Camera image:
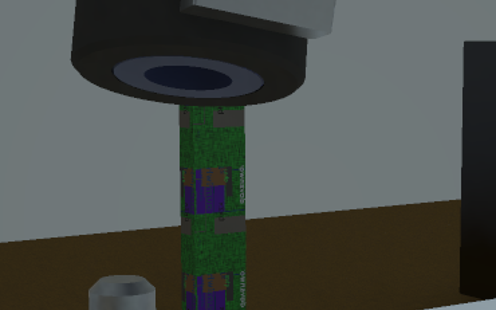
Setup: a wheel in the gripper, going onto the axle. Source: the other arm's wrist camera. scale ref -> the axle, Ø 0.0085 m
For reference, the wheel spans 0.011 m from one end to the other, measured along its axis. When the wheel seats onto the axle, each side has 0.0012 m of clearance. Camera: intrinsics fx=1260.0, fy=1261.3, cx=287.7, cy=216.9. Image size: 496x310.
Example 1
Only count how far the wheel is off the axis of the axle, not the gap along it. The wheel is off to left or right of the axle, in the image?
Right

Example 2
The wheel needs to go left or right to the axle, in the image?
Left

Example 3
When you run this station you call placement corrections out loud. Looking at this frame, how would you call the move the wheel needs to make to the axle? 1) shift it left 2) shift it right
1

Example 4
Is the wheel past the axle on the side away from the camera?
No

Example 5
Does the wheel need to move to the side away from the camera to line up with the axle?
Yes

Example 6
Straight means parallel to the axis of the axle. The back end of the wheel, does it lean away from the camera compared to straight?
Yes

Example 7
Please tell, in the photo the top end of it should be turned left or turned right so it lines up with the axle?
left

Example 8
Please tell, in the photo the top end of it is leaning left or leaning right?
right

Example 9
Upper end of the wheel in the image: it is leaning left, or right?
right
